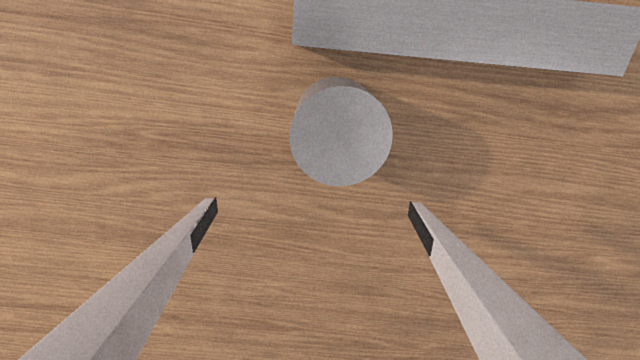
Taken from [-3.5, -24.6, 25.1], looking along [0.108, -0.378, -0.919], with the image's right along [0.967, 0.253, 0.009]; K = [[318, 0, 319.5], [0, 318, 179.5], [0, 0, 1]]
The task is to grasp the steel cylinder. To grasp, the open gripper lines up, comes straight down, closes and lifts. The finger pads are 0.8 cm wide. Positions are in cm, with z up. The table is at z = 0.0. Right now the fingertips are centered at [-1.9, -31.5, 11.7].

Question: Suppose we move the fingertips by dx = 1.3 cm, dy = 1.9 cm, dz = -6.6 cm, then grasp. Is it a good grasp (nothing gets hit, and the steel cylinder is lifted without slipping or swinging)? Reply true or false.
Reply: true
